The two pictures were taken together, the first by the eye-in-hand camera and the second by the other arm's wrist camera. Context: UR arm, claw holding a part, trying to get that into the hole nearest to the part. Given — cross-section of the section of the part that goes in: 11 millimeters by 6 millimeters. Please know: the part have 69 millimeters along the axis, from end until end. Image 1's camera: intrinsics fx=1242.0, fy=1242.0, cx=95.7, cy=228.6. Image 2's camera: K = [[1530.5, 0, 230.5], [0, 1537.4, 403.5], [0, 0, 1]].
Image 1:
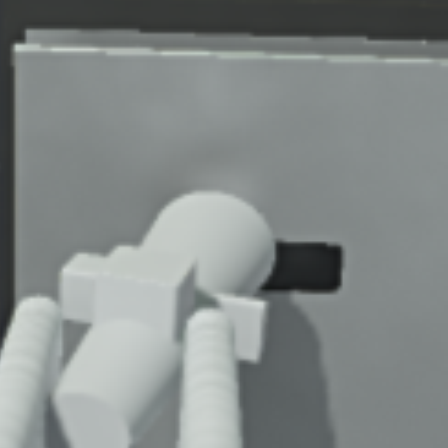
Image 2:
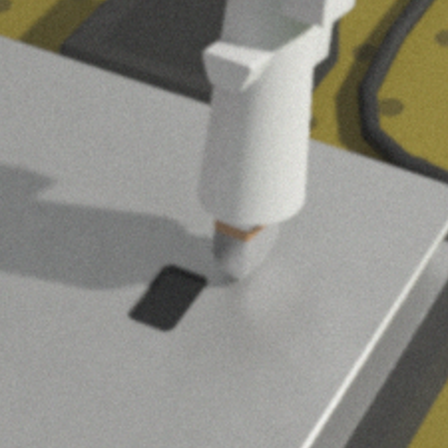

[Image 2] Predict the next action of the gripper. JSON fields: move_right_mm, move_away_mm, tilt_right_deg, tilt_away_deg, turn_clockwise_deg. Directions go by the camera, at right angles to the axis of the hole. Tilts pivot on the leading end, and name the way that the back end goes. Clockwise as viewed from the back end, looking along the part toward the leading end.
{"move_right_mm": -11.7, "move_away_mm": -4.8, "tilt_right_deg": -7, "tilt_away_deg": -11, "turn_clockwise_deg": -2}

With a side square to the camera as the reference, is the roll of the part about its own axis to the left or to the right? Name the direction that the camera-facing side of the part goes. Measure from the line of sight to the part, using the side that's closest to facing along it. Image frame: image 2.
left

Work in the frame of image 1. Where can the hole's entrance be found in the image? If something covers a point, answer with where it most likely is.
(298, 267)

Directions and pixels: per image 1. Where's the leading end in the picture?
(231, 219)

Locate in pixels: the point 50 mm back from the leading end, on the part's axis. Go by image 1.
(138, 353)

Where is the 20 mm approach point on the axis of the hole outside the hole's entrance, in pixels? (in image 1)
(309, 321)

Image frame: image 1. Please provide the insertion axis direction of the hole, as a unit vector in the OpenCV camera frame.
[0.08, -0.33, 0.94]

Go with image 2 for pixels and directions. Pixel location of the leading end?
(242, 266)

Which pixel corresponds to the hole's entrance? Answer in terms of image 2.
(168, 297)

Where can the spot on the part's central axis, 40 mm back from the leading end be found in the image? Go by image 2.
(269, 23)

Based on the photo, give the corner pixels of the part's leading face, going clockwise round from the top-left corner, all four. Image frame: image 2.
(221, 271), (243, 252), (263, 260), (242, 280)

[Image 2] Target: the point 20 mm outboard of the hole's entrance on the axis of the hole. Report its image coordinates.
(159, 200)

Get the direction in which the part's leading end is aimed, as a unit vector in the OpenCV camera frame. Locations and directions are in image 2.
[-0.09, 0.77, 0.63]

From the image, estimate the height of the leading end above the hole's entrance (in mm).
0.9 mm

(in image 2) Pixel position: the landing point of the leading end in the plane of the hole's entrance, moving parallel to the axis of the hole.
(242, 270)

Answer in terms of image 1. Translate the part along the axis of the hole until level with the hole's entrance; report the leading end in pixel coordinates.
(231, 217)
